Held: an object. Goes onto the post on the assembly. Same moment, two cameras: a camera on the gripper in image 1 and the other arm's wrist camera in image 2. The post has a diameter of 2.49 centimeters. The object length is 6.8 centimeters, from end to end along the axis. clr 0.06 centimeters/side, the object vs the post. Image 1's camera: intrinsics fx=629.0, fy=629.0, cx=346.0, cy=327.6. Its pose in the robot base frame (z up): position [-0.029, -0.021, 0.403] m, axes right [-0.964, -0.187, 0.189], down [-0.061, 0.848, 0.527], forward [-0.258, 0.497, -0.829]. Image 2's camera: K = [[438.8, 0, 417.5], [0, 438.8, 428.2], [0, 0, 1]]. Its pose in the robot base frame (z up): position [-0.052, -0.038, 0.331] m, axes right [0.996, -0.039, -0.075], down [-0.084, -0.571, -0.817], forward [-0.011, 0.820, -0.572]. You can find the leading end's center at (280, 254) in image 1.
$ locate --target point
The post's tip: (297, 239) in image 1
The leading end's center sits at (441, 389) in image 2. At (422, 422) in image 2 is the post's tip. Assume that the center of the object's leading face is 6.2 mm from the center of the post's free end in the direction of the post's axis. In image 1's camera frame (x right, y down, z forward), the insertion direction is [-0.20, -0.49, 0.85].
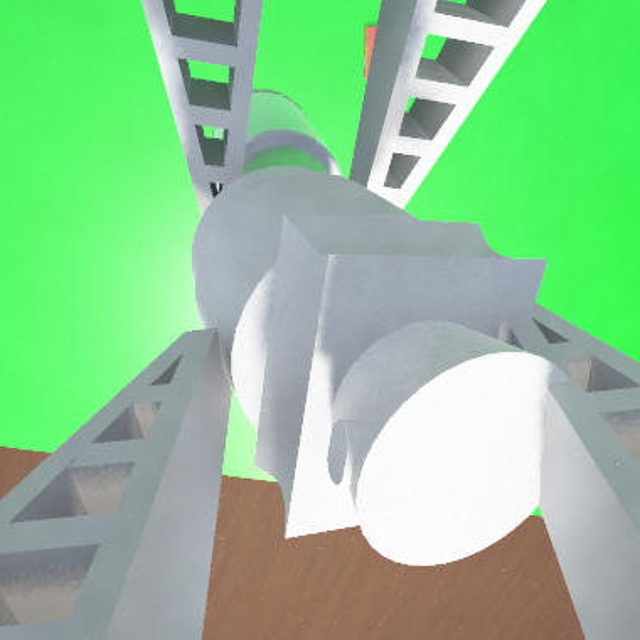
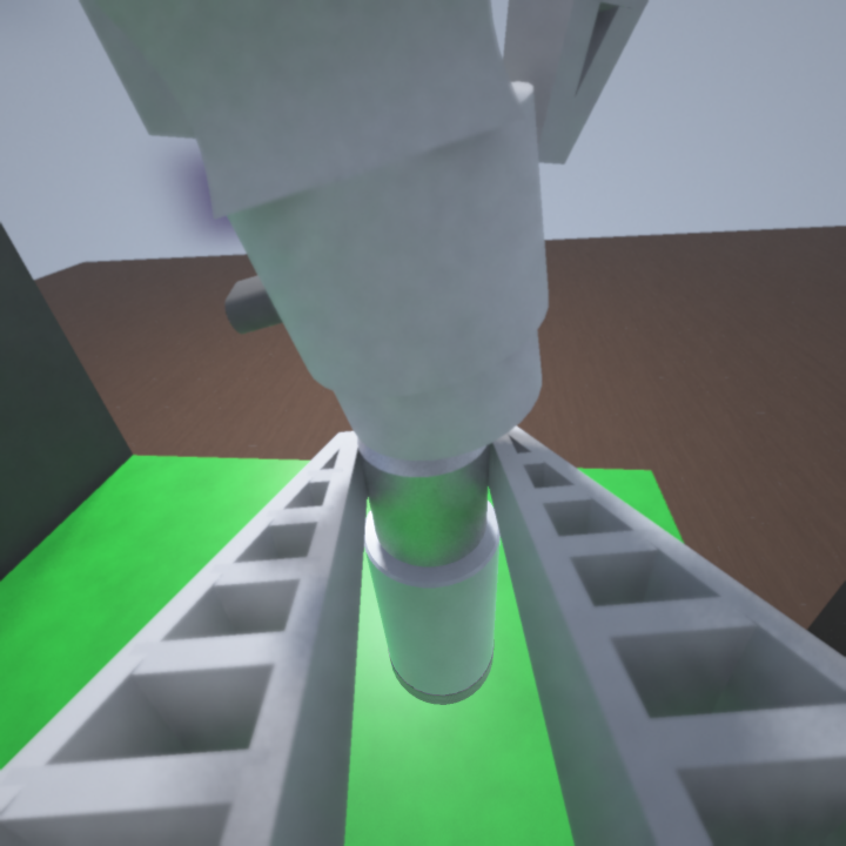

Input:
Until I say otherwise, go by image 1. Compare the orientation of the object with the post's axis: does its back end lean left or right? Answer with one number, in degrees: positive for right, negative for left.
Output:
12
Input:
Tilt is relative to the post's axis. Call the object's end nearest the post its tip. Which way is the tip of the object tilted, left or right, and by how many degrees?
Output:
Left, 12 degrees
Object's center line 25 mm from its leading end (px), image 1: (327, 306)
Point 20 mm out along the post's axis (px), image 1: (312, 282)
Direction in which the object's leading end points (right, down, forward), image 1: [-0.39, -0.43, 0.82]
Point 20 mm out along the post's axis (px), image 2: (413, 321)
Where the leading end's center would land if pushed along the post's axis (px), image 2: (443, 417)
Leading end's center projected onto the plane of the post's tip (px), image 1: (277, 242)
